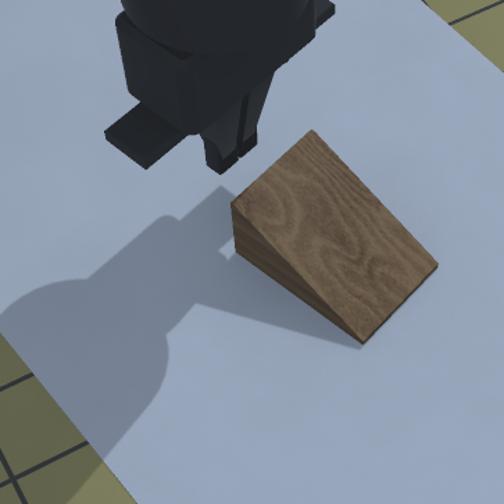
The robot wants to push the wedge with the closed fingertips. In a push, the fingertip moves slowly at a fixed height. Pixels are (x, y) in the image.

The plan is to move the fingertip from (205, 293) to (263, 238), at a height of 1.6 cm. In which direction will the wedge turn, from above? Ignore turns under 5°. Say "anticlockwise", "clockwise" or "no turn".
clockwise
